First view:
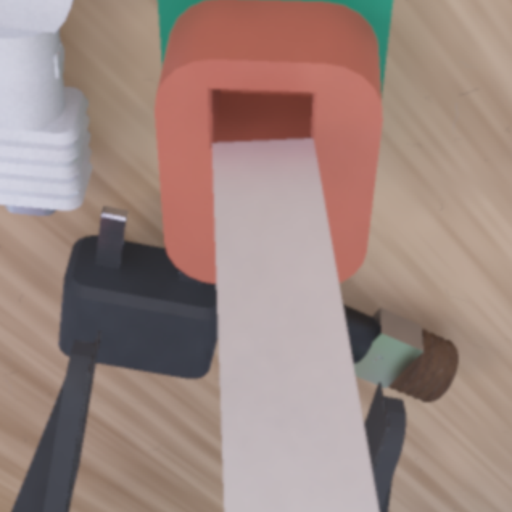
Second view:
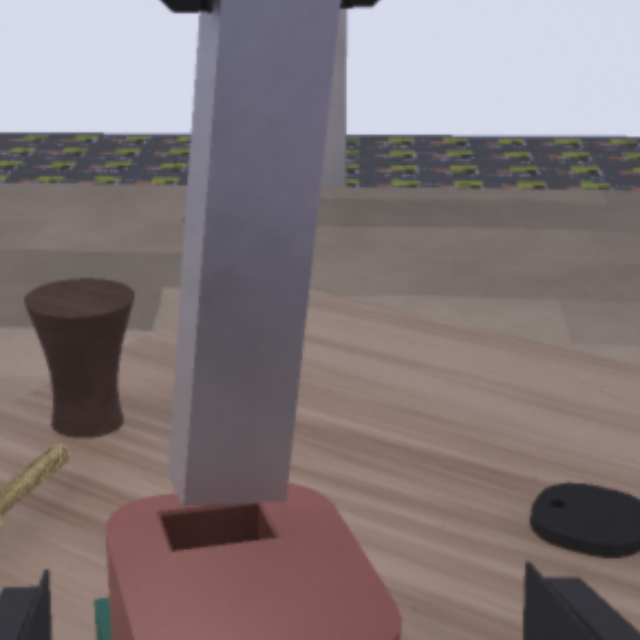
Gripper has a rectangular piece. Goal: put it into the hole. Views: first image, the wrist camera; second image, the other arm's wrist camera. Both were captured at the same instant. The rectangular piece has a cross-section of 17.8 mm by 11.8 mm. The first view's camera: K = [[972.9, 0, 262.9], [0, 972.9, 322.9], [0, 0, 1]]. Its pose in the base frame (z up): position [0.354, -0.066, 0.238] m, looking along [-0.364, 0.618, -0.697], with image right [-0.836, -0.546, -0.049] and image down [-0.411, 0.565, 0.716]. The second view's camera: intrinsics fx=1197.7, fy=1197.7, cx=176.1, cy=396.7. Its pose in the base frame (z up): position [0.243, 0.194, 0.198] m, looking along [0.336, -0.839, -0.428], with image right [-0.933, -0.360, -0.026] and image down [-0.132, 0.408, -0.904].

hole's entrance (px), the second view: [217, 524]
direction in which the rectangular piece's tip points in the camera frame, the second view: [-0.07, 0.93, 0.36]

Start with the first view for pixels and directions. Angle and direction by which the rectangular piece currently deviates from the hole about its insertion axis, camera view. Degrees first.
2° counterclockwise

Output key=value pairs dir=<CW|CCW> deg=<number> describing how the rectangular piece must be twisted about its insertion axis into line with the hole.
dir=CW deg=2
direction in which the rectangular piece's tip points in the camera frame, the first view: [-0.06, -0.68, 0.74]

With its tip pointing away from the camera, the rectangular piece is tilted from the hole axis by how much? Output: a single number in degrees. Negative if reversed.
+4

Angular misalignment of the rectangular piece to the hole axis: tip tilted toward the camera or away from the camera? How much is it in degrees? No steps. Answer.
away, 4°
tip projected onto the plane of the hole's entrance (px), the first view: [265, 139]
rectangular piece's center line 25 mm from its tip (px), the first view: [272, 256]
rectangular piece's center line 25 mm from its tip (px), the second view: [238, 349]

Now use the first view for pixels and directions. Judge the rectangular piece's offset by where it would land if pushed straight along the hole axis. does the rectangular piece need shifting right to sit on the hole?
no

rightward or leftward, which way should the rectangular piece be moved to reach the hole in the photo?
leftward
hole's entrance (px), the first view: [261, 122]

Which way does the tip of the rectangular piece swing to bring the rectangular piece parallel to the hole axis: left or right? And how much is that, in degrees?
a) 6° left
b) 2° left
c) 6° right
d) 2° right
c
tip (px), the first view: [263, 169]
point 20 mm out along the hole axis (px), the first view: [255, 190]
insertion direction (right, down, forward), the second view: [0.03, 0.90, 0.43]
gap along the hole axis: 9.2 mm
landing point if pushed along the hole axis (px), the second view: [226, 534]
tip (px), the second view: [225, 488]
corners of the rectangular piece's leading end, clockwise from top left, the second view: [167, 475], [265, 471], [286, 501], [183, 506]

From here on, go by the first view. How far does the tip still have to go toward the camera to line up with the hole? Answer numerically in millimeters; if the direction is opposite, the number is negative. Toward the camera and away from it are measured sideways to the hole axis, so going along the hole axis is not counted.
+3.6

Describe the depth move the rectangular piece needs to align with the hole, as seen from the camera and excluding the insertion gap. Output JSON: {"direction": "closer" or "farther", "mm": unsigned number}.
{"direction": "closer", "mm": 3.6}

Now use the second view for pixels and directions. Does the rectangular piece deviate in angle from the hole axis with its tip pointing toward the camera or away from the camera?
toward

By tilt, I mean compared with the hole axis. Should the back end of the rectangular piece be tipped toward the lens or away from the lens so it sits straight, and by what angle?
Toward the lens, 5°
